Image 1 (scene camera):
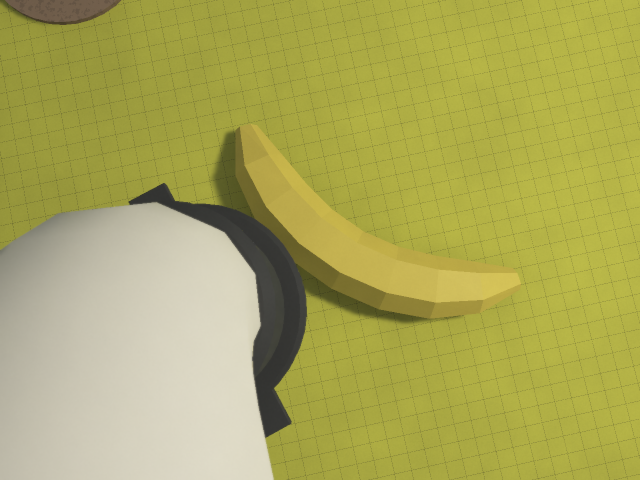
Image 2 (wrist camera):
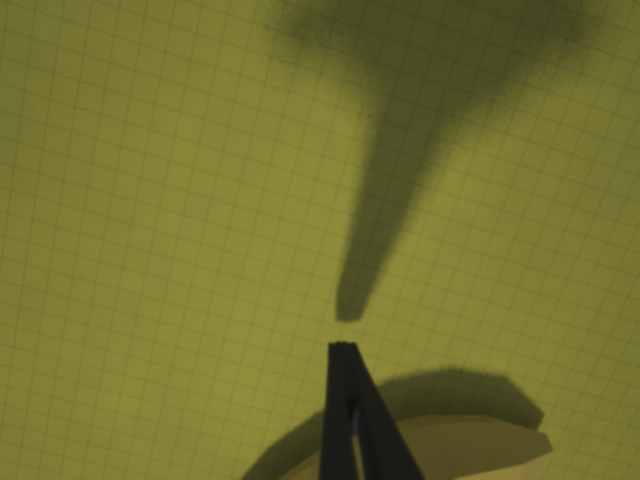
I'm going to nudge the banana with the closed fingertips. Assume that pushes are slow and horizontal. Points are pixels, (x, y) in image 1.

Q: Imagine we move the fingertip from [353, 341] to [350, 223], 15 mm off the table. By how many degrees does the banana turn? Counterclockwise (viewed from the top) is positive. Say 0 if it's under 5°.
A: 0
